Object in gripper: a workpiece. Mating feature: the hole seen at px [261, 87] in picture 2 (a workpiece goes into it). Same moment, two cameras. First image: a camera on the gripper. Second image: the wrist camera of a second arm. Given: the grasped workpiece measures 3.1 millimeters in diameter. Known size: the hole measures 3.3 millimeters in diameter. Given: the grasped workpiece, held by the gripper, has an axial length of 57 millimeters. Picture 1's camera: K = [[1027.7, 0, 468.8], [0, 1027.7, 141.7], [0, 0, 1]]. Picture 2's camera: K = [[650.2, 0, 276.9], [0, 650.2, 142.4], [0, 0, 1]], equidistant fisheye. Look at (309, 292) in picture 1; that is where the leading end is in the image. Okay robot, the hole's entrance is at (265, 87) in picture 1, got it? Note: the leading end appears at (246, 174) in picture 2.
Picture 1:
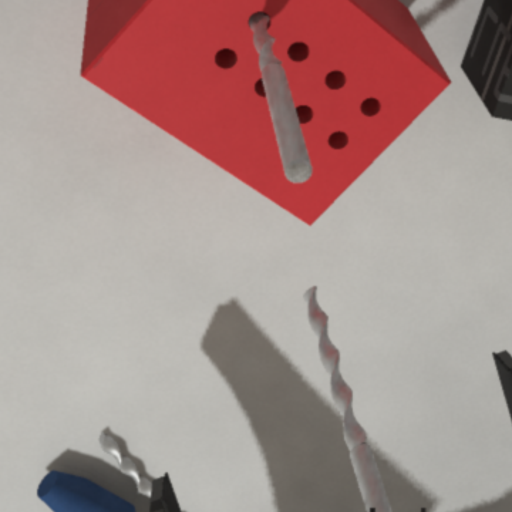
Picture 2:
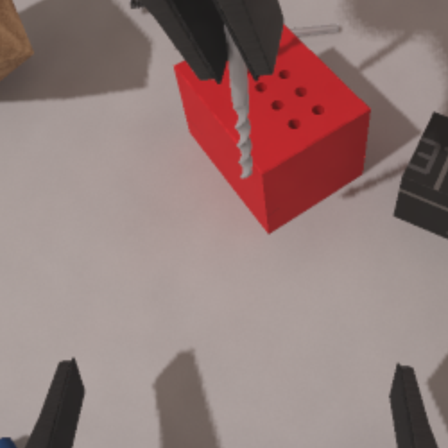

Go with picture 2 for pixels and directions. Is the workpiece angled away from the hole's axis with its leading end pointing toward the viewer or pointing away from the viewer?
Away
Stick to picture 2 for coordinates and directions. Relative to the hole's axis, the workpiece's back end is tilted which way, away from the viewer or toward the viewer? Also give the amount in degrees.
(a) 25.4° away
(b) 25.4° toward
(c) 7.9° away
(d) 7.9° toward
d
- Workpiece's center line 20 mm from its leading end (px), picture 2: (242, 131)
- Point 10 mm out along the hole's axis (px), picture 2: (258, 61)
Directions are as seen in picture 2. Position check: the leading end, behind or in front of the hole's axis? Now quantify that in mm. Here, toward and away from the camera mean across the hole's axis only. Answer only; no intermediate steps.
In front, 32.4 mm
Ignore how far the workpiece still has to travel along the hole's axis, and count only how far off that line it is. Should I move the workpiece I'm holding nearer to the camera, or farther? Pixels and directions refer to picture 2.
I should move it farther.
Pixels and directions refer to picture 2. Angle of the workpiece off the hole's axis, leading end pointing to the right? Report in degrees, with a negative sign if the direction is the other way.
-1.8
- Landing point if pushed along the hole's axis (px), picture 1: (302, 259)
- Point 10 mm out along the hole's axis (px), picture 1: (272, 118)
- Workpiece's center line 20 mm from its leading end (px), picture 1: (339, 386)
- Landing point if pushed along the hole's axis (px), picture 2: (249, 195)
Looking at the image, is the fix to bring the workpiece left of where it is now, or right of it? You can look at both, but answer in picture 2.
The fix is to bring it right.
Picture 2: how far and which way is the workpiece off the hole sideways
5.9 mm left
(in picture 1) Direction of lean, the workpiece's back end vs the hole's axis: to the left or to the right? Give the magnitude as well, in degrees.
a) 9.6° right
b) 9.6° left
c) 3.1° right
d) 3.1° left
c
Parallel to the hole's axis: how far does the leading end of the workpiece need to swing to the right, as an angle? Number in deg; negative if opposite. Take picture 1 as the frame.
+3.1
